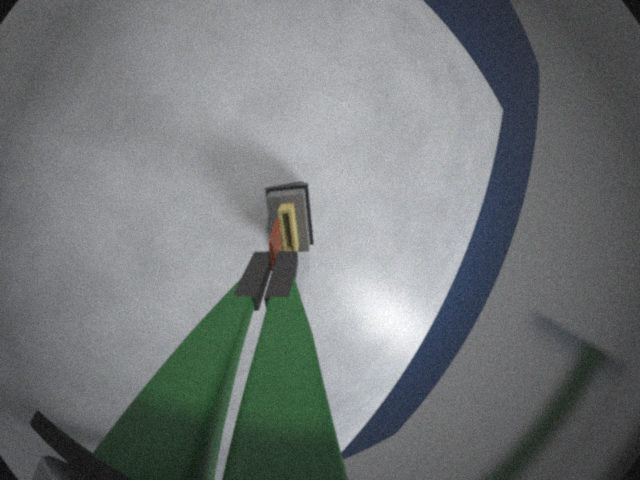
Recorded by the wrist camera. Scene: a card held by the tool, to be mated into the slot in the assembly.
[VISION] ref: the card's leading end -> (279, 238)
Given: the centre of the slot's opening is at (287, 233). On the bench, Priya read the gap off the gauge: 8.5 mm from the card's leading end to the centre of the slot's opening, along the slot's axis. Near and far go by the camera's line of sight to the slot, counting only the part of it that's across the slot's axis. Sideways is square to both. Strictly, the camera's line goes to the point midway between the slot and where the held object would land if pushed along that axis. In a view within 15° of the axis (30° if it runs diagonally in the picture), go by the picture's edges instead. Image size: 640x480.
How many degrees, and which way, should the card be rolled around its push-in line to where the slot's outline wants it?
4° counterclockwise.

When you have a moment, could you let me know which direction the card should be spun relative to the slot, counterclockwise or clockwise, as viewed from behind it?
Counterclockwise

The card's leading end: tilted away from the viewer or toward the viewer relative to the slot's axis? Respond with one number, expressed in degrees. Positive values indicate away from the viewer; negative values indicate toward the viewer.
+1

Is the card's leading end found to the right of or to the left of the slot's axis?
Left

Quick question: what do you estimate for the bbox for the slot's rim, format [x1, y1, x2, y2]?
[281, 212, 293, 252]

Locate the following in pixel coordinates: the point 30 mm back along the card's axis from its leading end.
(273, 263)

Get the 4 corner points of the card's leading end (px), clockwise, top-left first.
(275, 219), (279, 218), (282, 256), (279, 256)

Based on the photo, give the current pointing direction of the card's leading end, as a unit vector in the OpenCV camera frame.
[-0.06, -0.41, 0.91]

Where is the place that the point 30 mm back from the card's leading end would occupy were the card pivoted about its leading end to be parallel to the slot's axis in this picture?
(270, 263)

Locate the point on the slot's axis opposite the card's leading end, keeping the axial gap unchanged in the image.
(285, 238)

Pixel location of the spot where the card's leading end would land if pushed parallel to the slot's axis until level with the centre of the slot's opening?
(281, 232)
